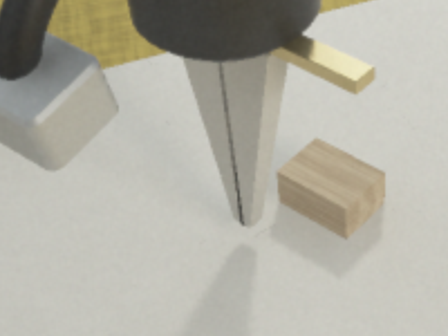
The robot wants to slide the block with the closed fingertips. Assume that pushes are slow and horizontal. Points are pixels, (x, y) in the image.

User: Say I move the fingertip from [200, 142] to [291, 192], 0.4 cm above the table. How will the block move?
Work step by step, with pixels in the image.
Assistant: In the image, it goes mostly right.
The center of mass is at [331, 187]. Projected to the push's height, it's at [331, 195].
The push's line passes below the center of mass.
Pushing right, below the center of mass, turns it counterclockwise.
Answer: It slides, and turns counterclockwise by about 5° (seen from above).
